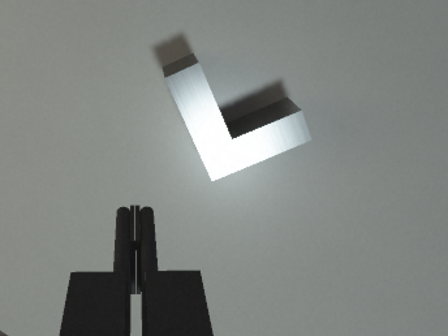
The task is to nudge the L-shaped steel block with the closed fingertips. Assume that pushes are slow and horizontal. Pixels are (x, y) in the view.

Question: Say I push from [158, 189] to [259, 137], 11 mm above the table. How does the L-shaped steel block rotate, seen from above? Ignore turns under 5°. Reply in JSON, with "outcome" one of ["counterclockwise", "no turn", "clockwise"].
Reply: {"outcome": "counterclockwise"}
